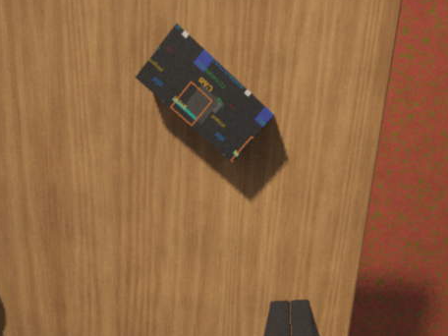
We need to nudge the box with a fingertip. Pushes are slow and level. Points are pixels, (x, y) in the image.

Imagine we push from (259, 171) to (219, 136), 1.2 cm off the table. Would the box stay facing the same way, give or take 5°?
No
